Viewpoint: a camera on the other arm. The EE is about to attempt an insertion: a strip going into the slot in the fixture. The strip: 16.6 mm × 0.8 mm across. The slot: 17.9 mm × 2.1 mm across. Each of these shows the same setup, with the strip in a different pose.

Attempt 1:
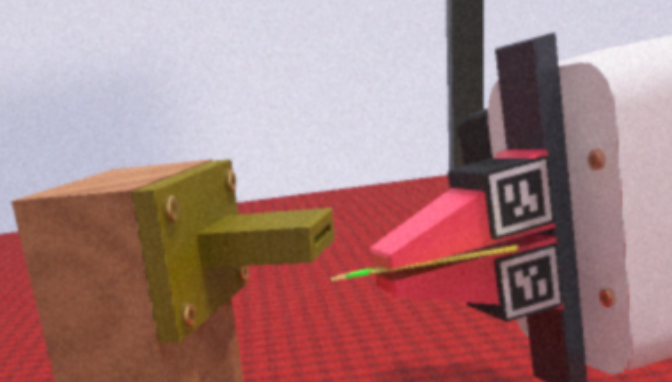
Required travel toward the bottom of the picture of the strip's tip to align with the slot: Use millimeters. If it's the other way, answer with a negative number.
-11.4

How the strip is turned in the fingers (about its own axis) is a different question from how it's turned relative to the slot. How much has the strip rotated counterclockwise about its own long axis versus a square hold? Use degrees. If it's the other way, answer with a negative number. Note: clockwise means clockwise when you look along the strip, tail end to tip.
-11
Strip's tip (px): (339,276)
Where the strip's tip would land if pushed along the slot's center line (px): (330,276)

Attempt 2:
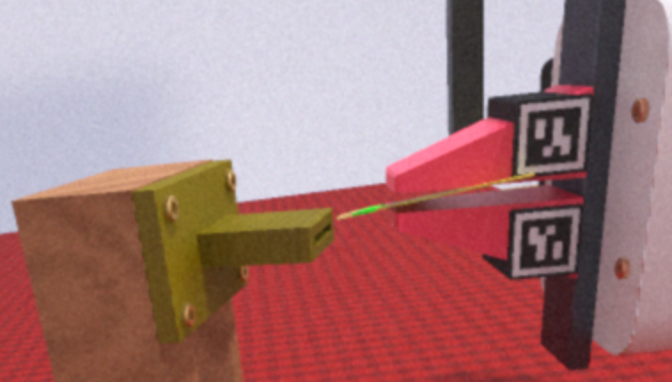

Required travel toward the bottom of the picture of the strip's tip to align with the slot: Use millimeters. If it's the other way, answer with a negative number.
4.5

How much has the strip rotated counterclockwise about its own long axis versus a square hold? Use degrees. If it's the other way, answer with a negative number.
-6
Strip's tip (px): (346,215)
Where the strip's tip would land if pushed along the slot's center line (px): (322,216)

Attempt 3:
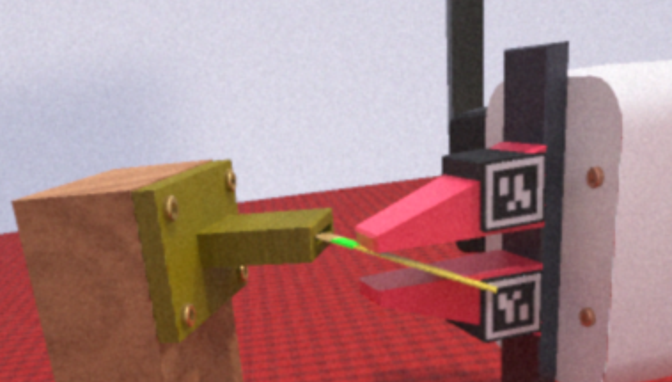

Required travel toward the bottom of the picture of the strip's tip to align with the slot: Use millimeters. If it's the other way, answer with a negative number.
-0.3

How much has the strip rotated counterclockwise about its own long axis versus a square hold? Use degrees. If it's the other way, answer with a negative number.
-13
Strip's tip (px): (323,235)
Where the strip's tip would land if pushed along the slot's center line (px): (321,235)

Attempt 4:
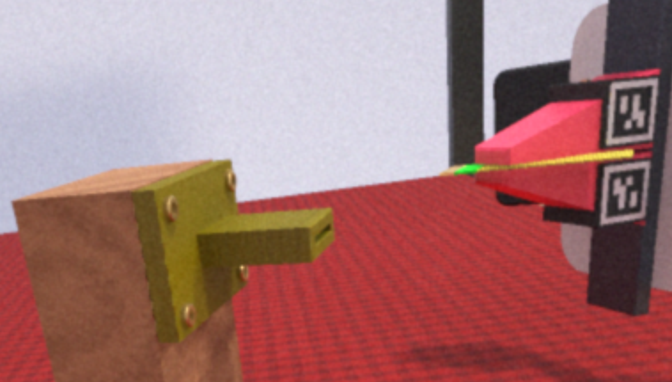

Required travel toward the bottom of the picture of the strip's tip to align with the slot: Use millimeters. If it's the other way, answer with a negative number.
14.1

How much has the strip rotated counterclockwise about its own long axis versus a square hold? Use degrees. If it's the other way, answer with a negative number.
0
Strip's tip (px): (445,171)
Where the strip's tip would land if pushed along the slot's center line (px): (342,180)

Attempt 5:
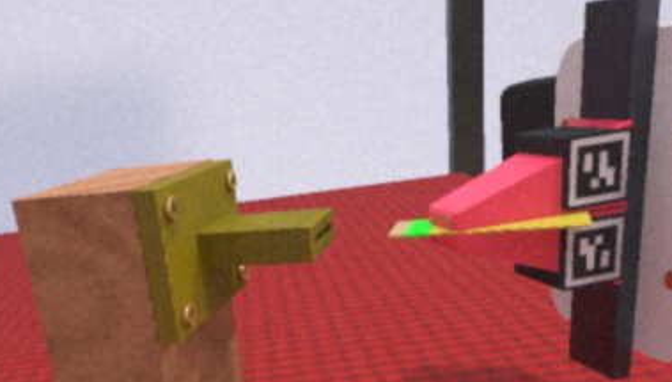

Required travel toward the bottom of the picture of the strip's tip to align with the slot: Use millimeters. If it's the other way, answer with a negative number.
0.0

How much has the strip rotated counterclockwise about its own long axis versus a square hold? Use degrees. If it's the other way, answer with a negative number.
0
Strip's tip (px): (393,229)
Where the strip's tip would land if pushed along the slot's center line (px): (323,234)

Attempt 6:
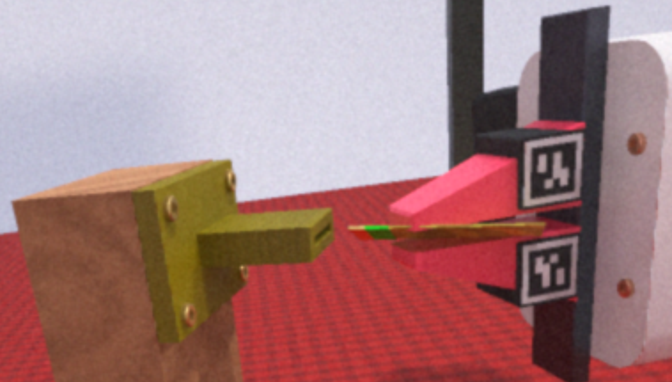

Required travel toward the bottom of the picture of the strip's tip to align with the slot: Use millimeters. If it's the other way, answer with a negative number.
-0.4

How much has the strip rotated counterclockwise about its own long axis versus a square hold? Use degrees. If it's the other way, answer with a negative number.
-22
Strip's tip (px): (354,233)
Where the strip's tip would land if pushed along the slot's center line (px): (323,235)

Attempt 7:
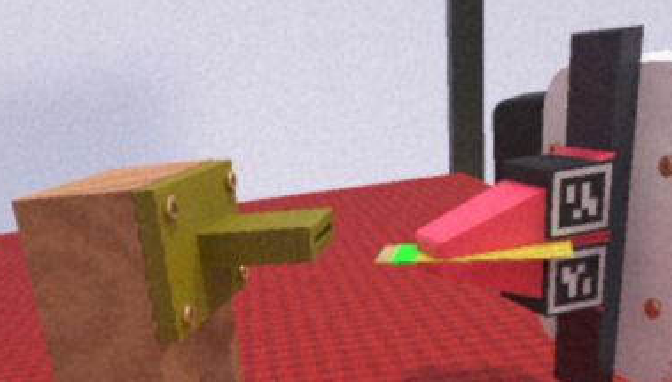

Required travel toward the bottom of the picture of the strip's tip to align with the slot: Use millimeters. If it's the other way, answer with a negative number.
-6.3

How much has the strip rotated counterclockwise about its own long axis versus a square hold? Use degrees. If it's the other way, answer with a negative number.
0
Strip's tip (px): (380,255)
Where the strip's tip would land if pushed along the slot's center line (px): (325,258)

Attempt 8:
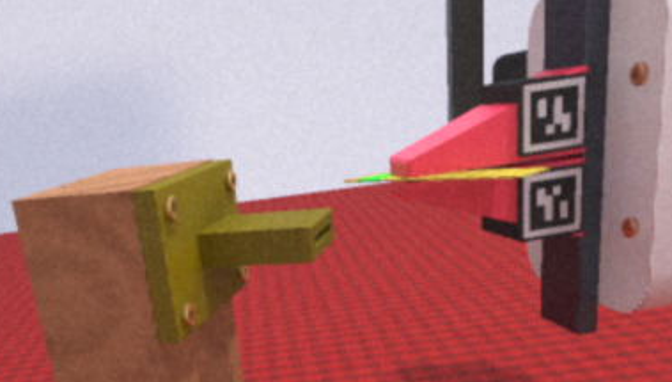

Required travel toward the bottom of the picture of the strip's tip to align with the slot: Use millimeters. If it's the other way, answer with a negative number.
13.7

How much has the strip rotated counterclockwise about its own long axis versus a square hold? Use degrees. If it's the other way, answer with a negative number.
-3
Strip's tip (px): (361,177)
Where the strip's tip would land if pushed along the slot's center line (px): (327,180)
